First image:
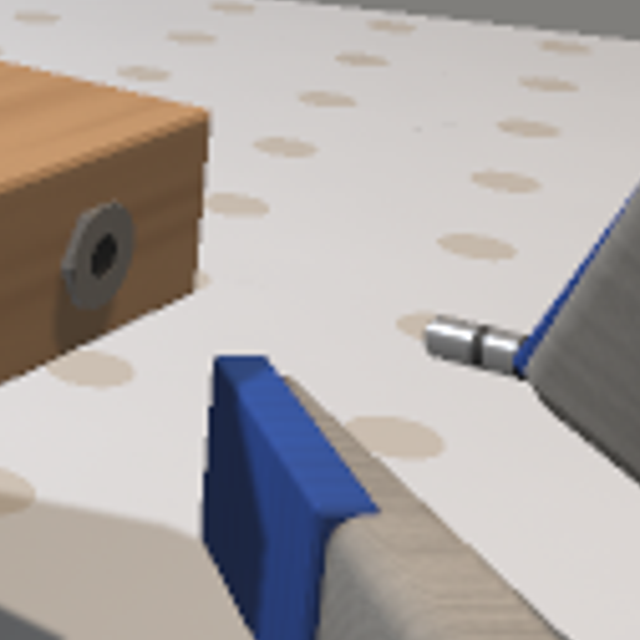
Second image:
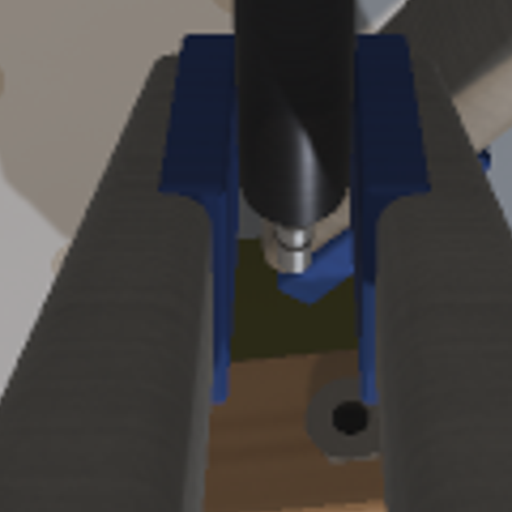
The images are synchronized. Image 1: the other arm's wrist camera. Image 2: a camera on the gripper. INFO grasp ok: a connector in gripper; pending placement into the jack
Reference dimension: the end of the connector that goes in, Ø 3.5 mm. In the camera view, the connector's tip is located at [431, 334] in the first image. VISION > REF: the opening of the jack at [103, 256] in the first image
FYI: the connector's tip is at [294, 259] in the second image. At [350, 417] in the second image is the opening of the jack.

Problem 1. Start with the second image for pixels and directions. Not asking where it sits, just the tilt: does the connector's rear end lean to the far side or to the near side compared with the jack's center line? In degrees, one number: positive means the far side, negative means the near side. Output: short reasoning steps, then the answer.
If it were straight, the connector would be seen about 37° from end-on
It's seen about 31° from end-on
Its rear end leans 37 - 31 = 6° to the near side, so its tip points to the far side
Final answer: -6

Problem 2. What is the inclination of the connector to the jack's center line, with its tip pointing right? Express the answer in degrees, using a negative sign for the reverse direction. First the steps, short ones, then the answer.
Tip at [294, 259]
30 mm back along its center line: [294, 72]
If it were straight, that would be at [261, 49]
The difference has a component of 29.4 px right
At about 11.51 px/mm, that's 29.4 / 11.51 = 2.6 mm
Its rear end leans asin(2.6 / 30) = 5° that way, so its tip points left
Final answer: -5

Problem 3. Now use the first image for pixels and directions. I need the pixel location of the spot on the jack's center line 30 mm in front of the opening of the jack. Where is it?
[420, 355]

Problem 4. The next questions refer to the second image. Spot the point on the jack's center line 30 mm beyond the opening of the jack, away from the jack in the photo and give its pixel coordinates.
[327, 246]

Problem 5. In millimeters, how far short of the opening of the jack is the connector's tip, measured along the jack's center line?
29.3 mm

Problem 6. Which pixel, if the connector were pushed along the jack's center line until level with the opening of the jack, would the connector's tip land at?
[320, 425]

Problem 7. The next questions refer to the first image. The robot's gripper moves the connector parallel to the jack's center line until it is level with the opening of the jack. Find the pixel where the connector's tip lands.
[124, 241]
